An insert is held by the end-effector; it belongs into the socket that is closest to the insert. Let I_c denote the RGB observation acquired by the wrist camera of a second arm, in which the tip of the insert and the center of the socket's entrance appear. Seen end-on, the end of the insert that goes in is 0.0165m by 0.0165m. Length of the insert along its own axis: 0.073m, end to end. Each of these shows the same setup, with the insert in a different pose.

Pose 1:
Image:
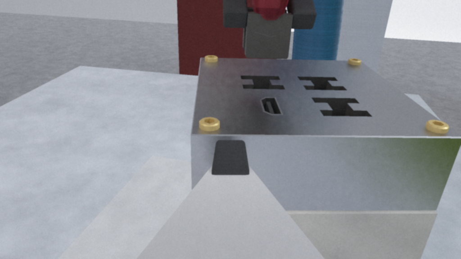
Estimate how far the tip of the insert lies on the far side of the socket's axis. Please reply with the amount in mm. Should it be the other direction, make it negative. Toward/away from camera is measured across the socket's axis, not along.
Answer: 0.0
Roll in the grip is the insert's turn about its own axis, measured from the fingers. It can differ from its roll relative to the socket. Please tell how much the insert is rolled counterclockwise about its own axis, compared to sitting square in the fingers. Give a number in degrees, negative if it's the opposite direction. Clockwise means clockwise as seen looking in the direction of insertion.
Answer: 0
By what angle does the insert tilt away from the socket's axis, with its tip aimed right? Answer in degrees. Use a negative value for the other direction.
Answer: 0
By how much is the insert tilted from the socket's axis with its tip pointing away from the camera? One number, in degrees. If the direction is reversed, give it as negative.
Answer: 0
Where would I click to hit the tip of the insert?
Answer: (264, 53)
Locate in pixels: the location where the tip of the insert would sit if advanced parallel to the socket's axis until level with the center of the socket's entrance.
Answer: (261, 82)
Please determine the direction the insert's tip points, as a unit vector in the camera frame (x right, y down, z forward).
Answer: [-0.04, 0.89, 0.45]

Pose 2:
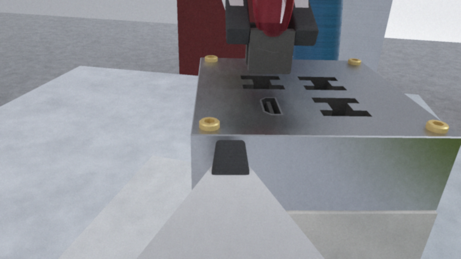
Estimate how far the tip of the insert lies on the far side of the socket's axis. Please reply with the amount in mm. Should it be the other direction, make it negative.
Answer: -1.6
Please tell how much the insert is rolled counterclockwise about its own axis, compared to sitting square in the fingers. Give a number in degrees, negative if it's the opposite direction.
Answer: 0
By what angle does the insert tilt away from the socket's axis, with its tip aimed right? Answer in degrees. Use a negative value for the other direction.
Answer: 0
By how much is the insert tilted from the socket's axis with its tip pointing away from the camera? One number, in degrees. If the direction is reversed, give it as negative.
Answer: 0
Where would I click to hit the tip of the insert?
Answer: (266, 67)
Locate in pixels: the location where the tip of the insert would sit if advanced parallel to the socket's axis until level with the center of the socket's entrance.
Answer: (265, 83)
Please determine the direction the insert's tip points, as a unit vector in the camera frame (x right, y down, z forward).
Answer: [-0.03, 0.89, 0.45]
